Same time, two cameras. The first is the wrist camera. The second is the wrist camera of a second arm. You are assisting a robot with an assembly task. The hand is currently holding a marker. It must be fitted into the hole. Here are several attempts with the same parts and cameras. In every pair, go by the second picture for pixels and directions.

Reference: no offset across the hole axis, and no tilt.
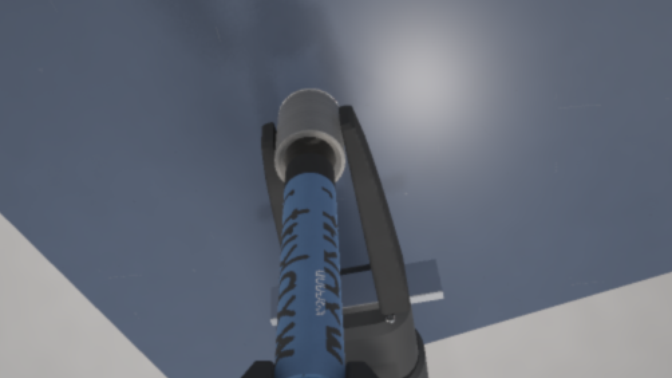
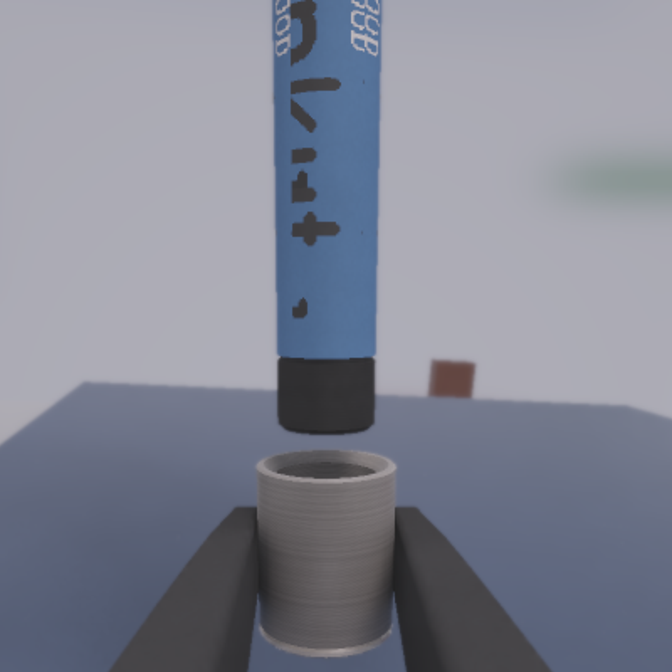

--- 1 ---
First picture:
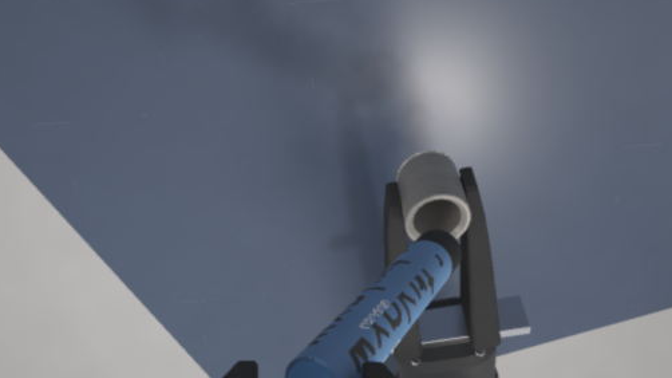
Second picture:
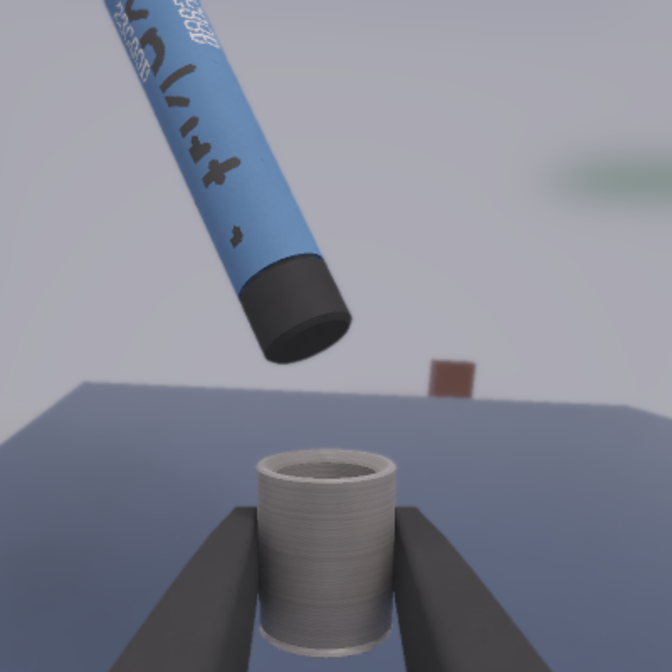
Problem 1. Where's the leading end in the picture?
[310, 343]

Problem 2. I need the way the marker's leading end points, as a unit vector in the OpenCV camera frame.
[0.41, 0.90, -0.18]

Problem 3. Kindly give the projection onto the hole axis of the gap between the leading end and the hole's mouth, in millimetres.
21.5 mm

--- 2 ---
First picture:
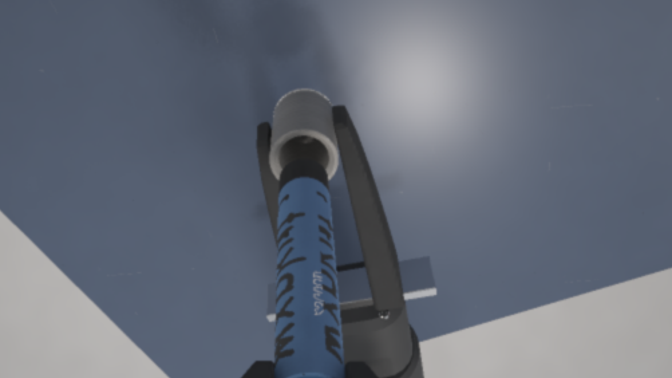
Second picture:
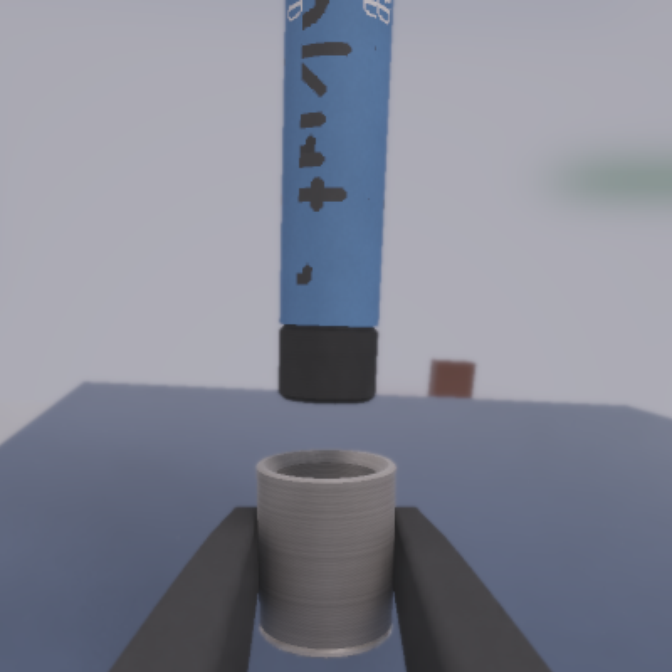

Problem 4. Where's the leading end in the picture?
[326, 398]

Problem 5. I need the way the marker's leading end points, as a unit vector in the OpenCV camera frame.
[-0.03, 0.98, 0.20]

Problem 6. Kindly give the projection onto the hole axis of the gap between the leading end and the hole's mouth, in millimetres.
11.8 mm

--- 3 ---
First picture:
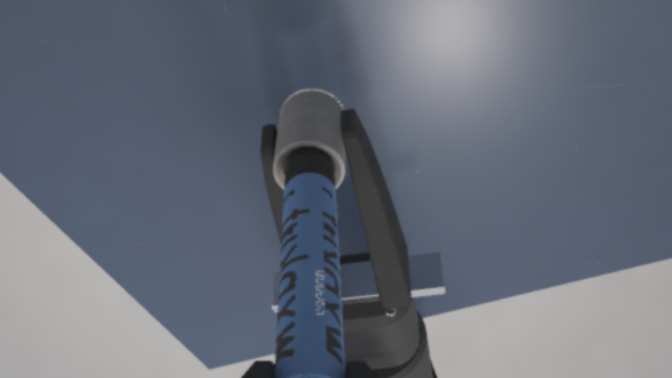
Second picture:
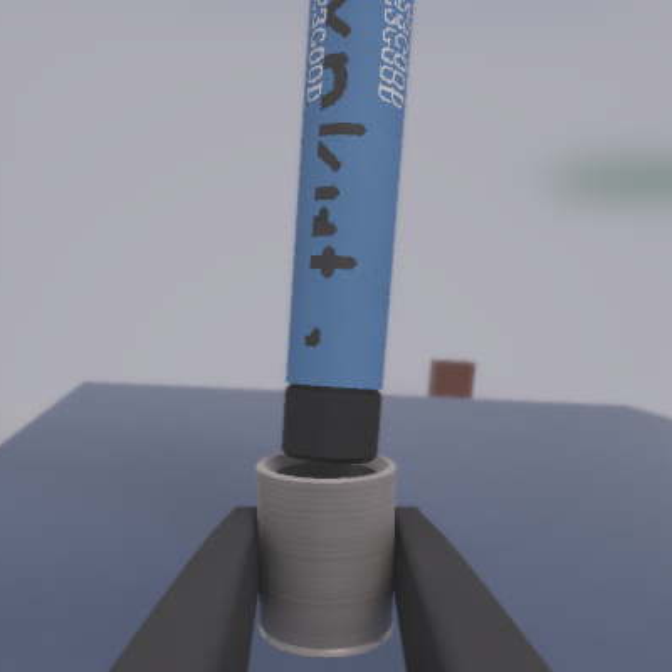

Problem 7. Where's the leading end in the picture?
[329, 457]

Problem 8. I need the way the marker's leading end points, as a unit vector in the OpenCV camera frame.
[-0.07, 0.99, 0.12]

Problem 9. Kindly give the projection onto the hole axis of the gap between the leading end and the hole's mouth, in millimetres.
1.1 mm

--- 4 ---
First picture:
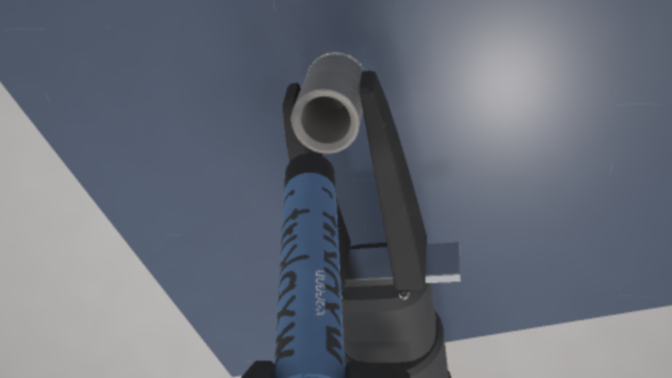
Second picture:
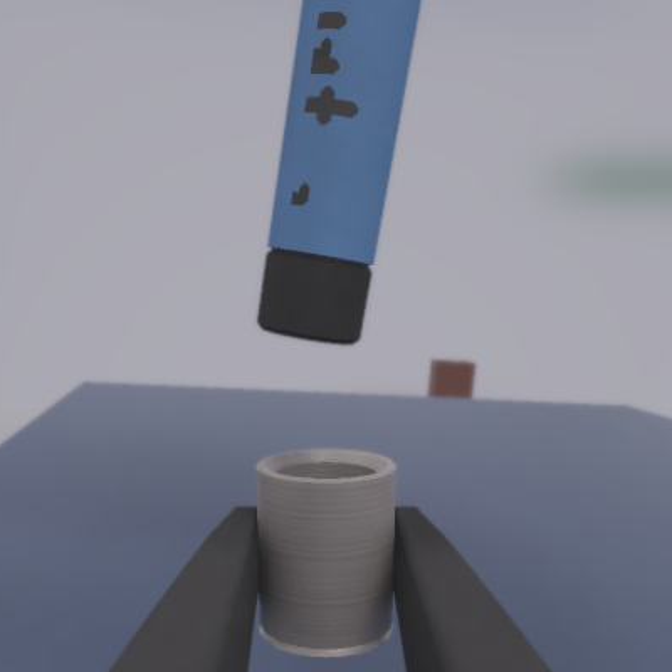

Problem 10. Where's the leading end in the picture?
[307, 336]

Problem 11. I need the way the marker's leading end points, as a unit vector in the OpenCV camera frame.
[-0.17, 0.95, 0.25]

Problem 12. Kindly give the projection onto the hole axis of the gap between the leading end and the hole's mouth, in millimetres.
23.2 mm
